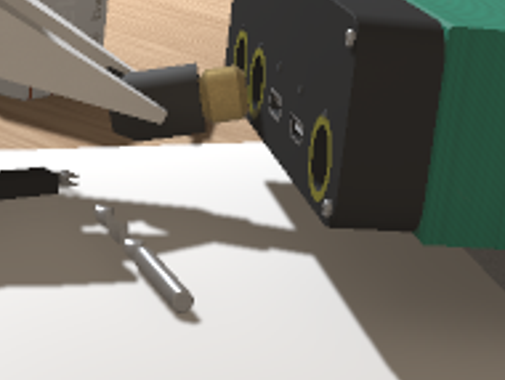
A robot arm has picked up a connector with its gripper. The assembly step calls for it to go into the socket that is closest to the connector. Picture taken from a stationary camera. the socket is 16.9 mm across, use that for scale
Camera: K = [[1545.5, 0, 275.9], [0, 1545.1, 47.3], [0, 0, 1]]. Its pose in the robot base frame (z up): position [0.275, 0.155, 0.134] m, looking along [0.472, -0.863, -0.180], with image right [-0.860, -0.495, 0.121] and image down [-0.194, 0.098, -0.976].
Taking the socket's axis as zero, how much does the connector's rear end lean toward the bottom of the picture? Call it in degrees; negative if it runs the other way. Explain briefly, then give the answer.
Leading end at (247, 91)
30 mm back along its center line: (148, 105)
If it were straight, that would be at (148, 83)
The difference has a component of 21.5 px toward the bottom of the picture
At about 3.33 px/mm, that's 21.5 / 3.33 = 6.5 mm
Its rear end leans asin(6.5 / 30) = 13° that way, so its leading end points toward the top of the picture
Answer: 13
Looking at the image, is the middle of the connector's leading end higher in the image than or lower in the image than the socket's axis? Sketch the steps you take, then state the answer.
Leading end at (247, 91), socket at (256, 82)
Gap along the axis ≈ 2.8 mm
Pushed straight in, it lands at (256, 91)
Its miss has a component of 9.3 px toward the bottom of the picture
Scale that way ≈ 3.3 px/mm
Offset = 9.3 / 3.3 = 2.8 mm
Answer: Lower
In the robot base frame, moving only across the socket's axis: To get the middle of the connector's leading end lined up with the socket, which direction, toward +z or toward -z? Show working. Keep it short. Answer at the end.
Move toward the bottom of the picture ≈ -2.8 mm, along [-0.14, 0.16, -0.98]
Move further from the camera ≈ -0.1 mm, along [0.65, -0.73, -0.21]
z: -2.8 × -0.98 + -0.1 × -0.21 = 2.8 mm
Answer: +z
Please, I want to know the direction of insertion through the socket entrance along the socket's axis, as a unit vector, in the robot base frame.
[-0.75, -0.66, 0.00]
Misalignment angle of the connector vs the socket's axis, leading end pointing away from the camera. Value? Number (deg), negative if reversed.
-12
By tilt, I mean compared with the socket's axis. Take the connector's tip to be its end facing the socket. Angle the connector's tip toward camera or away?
away
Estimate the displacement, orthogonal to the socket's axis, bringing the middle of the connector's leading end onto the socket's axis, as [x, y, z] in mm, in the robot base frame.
[0.3, -0.4, 2.8]
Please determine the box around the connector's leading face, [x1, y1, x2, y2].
[244, 72, 249, 110]
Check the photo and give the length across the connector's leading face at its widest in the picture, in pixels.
38
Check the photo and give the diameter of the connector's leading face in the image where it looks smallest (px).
0
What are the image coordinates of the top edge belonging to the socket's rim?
(258, 54)
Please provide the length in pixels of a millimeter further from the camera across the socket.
0.7
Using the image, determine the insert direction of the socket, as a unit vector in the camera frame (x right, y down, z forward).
[0.97, 0.08, 0.22]
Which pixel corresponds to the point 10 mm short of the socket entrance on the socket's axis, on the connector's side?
(224, 80)
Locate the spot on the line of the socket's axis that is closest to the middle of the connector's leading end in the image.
(247, 82)
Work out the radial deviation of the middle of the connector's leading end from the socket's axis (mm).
2.8
